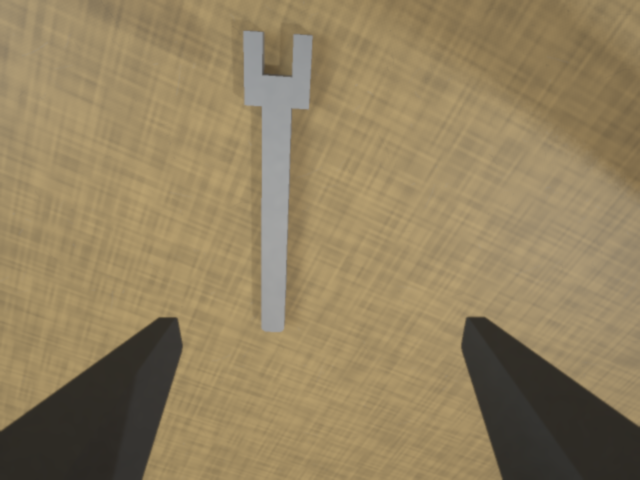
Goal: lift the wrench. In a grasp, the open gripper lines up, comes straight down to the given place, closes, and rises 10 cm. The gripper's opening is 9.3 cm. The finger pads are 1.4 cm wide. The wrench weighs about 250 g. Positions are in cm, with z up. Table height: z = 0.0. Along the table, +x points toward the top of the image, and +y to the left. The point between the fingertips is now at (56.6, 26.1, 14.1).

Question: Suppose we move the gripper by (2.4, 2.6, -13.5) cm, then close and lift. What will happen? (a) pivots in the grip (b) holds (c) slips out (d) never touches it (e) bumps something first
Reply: b
